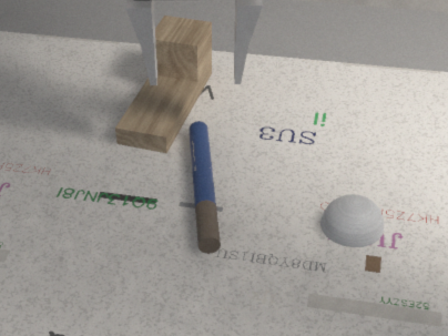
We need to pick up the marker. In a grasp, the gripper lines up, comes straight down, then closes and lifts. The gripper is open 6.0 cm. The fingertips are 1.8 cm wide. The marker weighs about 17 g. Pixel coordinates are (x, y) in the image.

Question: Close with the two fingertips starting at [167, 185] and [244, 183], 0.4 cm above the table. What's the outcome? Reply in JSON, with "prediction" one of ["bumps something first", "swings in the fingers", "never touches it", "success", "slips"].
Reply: {"prediction": "success"}
